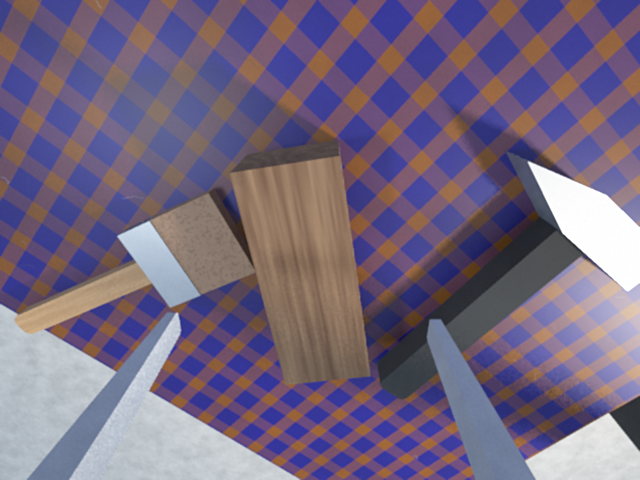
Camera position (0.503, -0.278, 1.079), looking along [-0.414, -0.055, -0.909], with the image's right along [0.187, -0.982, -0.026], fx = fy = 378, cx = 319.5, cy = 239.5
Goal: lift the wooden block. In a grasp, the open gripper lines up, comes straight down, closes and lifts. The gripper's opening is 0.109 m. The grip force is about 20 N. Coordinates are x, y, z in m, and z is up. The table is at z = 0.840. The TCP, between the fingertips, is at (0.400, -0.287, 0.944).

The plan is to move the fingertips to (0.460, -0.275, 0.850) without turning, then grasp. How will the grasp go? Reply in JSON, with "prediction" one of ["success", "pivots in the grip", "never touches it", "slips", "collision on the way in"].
{"prediction": "slips"}

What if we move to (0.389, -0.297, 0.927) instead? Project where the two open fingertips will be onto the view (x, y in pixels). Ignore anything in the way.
(212, 320) and (434, 326)

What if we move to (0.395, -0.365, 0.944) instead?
(350, 358) and (592, 365)

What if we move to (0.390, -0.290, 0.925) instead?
(199, 314) and (419, 319)

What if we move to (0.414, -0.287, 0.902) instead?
(209, 250) and (417, 255)
